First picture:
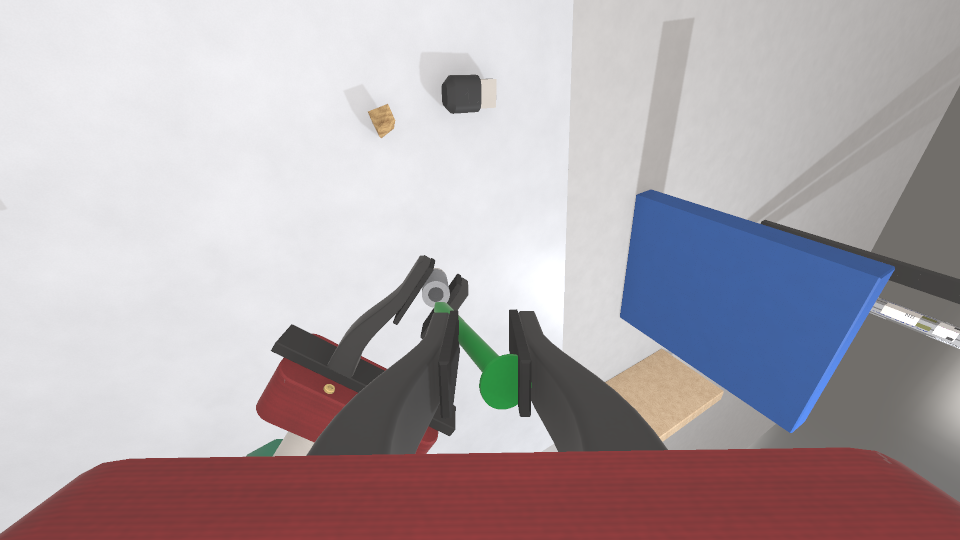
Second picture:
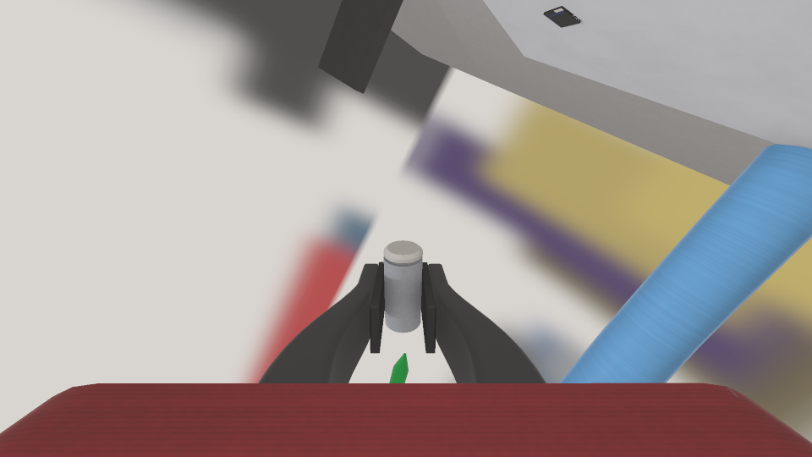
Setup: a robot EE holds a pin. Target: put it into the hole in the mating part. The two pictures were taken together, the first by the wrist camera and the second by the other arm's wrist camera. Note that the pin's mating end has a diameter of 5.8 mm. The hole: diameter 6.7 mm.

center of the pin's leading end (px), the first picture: (436, 303)
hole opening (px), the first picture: (435, 294)
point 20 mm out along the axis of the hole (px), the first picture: (436, 309)
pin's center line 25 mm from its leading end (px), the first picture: (454, 323)
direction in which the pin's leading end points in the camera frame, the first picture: [-0.35, -0.18, 0.92]
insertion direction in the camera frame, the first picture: [-0.13, -0.22, 0.97]
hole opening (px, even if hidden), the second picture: (402, 320)
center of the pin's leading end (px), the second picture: (405, 354)
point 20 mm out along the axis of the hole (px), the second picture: (402, 365)
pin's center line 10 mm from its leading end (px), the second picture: (400, 371)
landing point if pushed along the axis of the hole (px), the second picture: (405, 318)
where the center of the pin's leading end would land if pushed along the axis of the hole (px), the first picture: (435, 291)
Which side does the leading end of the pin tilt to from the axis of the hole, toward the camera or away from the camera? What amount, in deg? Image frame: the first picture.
1° away
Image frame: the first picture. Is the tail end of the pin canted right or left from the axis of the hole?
right
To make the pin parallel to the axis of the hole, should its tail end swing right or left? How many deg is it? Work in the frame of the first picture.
13° left
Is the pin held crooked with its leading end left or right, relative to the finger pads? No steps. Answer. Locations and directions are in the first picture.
left
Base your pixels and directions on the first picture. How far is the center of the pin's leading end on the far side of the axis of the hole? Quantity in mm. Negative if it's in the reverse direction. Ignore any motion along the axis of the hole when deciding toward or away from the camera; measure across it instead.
-1.2
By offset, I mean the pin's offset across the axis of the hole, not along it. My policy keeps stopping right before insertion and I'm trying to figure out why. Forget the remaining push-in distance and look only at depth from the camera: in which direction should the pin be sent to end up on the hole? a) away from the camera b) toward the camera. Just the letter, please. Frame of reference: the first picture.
a
